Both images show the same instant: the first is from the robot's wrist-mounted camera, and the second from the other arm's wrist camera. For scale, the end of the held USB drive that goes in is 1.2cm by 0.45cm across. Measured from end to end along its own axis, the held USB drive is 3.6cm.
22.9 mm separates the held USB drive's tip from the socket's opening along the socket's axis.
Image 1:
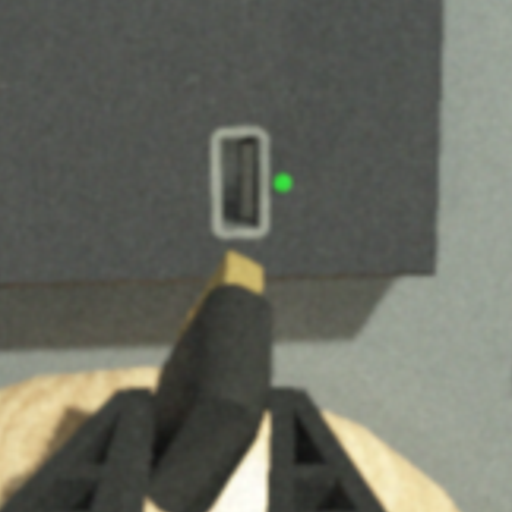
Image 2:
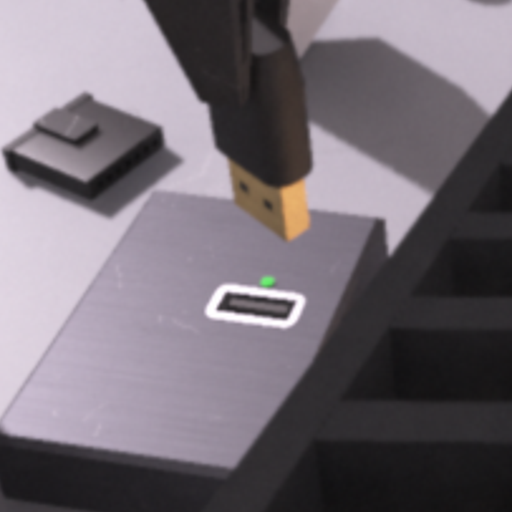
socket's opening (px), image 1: [240, 183]
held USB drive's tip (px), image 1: [220, 300]
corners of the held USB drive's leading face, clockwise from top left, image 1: [228, 249], [263, 267], [212, 350], [177, 332]
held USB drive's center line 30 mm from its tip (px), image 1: [206, 431]
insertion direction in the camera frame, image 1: [-0.07, -0.31, 0.95]
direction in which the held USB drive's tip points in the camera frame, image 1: [0.00, -0.35, 0.94]
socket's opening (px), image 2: [256, 305]
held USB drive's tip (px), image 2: [272, 215]
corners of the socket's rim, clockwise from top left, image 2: [224, 290], [298, 300], [288, 322], [212, 311]
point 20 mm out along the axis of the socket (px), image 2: [240, 211]
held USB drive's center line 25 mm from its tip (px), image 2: [254, 86]
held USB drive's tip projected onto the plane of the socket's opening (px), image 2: [288, 325]
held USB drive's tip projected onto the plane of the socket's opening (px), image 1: [215, 233]
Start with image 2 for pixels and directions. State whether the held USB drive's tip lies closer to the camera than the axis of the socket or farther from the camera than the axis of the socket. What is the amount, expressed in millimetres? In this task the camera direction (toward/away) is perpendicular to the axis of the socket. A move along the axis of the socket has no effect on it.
closer, 5.9 mm
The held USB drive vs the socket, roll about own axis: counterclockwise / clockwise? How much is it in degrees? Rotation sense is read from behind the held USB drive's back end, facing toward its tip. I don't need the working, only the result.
clockwise, 30°
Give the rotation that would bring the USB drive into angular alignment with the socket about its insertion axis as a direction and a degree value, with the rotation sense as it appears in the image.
anticlockwise 30 deg
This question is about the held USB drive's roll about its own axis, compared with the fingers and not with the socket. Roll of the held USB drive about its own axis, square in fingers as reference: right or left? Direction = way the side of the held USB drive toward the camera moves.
left
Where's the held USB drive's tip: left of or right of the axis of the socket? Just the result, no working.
right
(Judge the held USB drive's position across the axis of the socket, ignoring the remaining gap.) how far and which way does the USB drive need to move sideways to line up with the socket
4.5 mm left
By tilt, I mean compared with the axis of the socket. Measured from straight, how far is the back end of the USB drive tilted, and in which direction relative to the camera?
5°, toward the camera
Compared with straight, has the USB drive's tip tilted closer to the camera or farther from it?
Farther from the camera.
